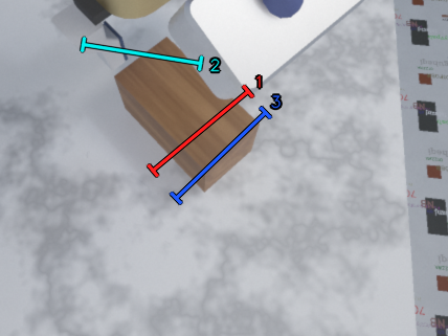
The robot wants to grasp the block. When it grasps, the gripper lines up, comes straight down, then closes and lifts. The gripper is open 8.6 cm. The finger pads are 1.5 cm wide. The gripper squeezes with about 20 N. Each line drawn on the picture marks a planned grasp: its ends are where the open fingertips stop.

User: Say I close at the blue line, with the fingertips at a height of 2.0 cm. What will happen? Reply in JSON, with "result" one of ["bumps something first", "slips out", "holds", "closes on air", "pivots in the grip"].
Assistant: {"result": "holds"}
